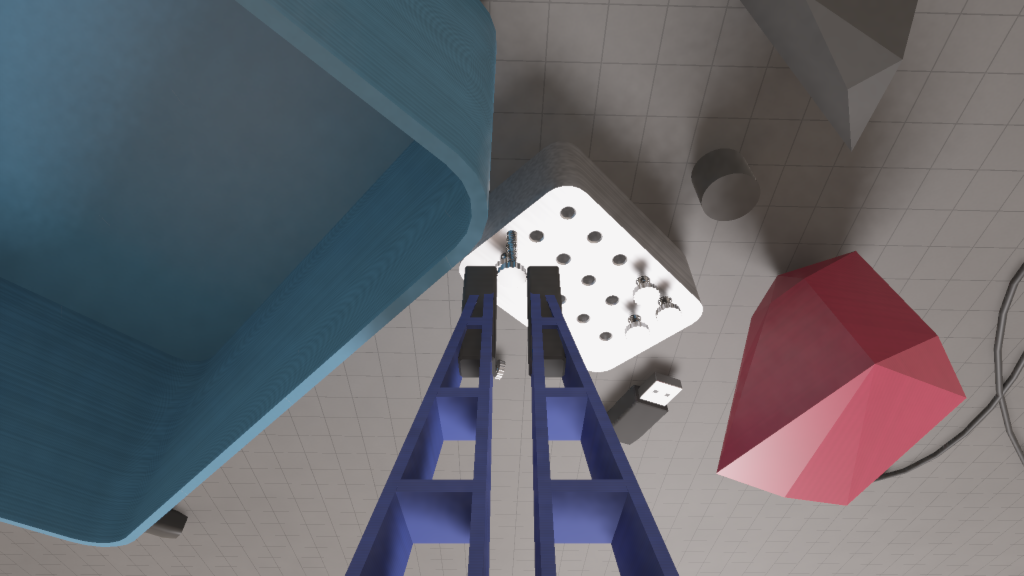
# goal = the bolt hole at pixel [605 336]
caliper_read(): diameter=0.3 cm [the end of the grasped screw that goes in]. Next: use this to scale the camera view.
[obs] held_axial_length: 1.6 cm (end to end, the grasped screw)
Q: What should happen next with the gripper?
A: Tilt the grasped screw's tail end 3° towards the camera, pivoting on its leading end. Shift the grasped screw 24 mm right and 46 mm away from the camera. Then guide it straight in.
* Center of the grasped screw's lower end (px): x=511, y=233
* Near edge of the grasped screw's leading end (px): x=511, y=229
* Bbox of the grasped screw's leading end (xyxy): [506, 229, 517, 238]
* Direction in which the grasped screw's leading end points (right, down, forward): [0.00, -0.72, 0.70]
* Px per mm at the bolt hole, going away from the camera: 2.2
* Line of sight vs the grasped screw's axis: 41°
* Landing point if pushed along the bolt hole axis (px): x=511, y=225
